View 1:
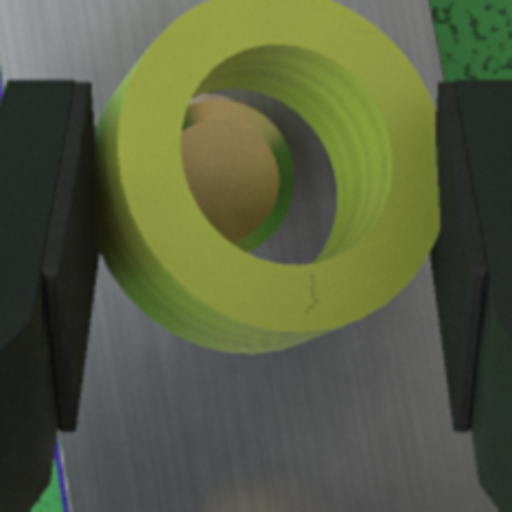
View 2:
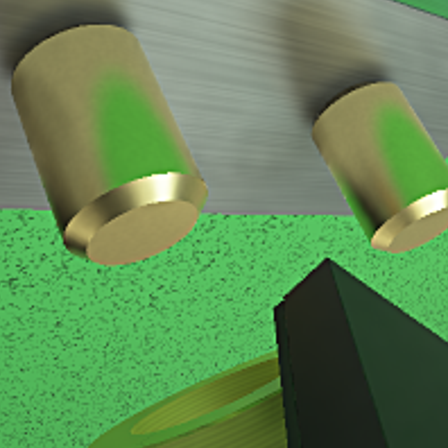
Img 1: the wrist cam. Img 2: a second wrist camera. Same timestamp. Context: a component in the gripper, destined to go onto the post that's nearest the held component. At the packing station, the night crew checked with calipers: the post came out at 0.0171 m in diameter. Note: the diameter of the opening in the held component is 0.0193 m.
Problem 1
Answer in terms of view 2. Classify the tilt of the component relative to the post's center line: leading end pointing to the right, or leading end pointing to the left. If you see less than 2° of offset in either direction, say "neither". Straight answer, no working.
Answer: neither

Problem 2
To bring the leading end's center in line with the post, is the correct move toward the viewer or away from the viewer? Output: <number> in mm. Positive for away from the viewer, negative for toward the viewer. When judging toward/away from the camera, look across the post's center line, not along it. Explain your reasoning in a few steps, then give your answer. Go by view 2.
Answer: Leading end at (215, 393), post at (143, 234)
Gap along the axis ≈ 19.2 mm
Pushed straight on, it lands at (147, 237)
Its miss has a component of 5.0 px away from the viewer
Scale that way ≈ 3.83 px/mm
Offset = 5.0 / 3.83 = 1.3 mm
Final answer: -1.3

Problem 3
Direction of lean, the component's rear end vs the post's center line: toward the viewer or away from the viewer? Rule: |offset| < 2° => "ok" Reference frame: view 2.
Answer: Away

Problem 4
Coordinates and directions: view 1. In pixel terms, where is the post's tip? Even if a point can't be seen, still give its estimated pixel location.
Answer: (218, 181)

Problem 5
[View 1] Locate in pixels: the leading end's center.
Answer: (241, 187)

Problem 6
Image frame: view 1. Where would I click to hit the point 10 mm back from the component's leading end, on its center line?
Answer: (275, 161)

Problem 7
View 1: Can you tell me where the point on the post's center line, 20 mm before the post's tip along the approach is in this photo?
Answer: (236, 201)

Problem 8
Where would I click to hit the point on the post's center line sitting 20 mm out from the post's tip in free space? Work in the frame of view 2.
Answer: (214, 398)

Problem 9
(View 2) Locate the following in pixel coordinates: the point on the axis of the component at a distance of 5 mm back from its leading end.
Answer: (236, 436)

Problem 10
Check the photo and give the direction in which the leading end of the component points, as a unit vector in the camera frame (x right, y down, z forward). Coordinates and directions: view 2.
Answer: [-0.41, -0.90, 0.12]

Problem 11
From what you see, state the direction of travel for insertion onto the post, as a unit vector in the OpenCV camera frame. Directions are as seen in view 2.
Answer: [-0.42, -0.77, 0.48]

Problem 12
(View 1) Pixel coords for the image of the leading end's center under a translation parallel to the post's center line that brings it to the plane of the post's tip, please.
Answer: (223, 169)
